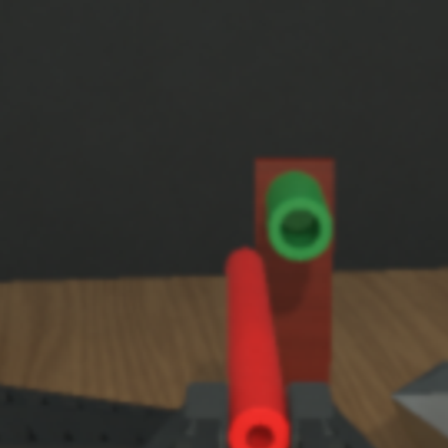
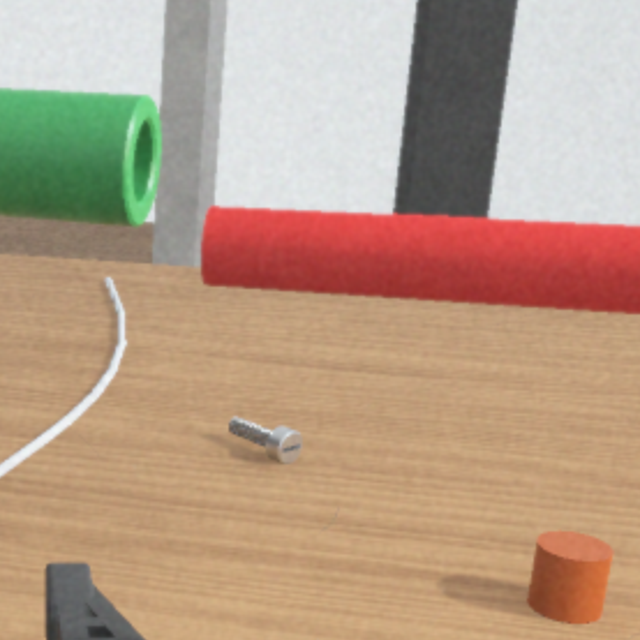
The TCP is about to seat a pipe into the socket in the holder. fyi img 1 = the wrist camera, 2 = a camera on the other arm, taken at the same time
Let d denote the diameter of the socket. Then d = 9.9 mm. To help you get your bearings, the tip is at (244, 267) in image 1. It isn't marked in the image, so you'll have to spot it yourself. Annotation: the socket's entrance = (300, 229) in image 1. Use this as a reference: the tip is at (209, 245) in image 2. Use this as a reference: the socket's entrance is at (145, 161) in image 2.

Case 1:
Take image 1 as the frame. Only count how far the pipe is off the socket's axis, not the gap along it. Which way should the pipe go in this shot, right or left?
It should go right.
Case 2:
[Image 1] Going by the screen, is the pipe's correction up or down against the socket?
The correction is up on the screen.
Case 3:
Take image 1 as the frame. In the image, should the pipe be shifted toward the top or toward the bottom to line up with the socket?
Toward the top
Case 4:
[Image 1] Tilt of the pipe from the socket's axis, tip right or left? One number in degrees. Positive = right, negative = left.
-1
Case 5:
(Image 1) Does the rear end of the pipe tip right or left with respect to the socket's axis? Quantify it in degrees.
right, 1 degree
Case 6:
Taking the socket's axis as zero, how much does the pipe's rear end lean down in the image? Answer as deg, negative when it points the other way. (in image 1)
-2
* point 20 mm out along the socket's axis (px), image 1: (304, 247)
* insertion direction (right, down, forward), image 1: [0.00, -0.21, 0.98]
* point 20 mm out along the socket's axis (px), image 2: (311, 172)
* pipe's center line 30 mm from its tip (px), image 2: (496, 262)
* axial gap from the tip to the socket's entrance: 11.5 mm
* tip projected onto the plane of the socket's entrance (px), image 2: (110, 237)
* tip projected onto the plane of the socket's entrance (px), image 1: (245, 256)
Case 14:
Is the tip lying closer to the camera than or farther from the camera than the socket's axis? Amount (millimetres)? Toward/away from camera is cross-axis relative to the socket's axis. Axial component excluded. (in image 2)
closer, 12.3 mm
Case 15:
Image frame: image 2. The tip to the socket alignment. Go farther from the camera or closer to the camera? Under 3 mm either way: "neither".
farther
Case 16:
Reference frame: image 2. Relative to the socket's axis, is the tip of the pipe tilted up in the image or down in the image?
down
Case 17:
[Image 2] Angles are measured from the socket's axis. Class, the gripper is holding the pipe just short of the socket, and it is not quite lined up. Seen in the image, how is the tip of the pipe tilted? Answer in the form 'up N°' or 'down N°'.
down 2°
